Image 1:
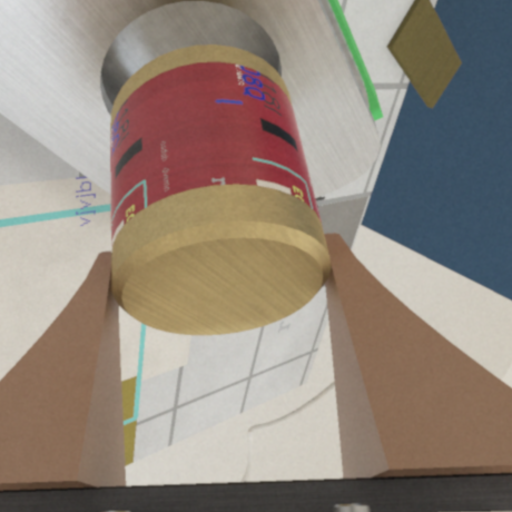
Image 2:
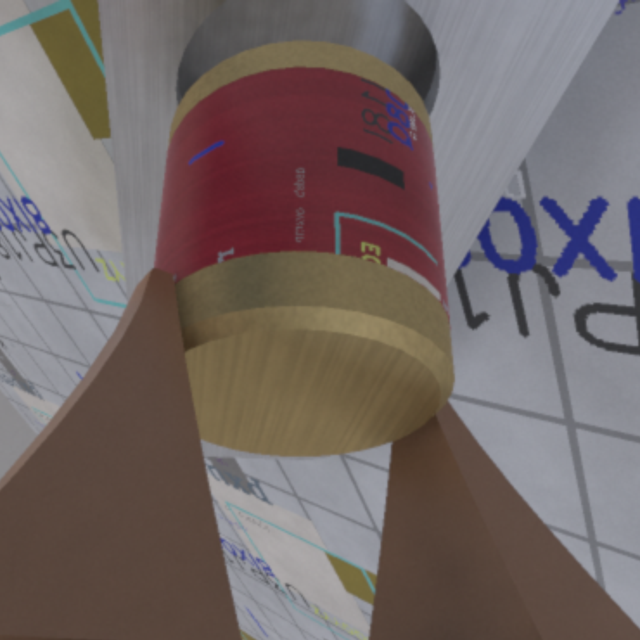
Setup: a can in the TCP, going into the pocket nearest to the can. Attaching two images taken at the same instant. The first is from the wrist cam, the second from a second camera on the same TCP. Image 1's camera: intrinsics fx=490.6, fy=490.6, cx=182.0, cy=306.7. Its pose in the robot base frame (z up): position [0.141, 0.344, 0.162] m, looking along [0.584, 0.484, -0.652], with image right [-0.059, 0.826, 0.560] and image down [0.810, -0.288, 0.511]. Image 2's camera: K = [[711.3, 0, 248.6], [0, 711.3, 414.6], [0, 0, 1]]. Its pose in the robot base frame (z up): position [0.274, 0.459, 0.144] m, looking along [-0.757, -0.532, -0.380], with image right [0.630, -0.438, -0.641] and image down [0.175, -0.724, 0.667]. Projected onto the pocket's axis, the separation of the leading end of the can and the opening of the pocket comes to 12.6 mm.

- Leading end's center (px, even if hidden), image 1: (200, 122)
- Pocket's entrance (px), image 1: (191, 90)
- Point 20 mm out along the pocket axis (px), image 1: (194, 146)
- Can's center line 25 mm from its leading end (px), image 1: (209, 199)
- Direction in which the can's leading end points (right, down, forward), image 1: [-0.07, -0.89, 0.45]
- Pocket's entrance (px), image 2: (306, 99)
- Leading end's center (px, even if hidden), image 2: (298, 148)
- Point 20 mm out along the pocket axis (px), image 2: (310, 183)
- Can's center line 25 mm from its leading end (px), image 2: (297, 263)
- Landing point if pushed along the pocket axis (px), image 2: (296, 97)
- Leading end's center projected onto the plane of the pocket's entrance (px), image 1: (197, 87)

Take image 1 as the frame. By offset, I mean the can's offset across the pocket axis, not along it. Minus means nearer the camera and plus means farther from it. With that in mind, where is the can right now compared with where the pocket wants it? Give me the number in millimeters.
-0.7 mm

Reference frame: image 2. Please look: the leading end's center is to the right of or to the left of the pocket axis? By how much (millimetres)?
1.8 mm left

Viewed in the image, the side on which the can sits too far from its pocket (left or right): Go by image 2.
Left
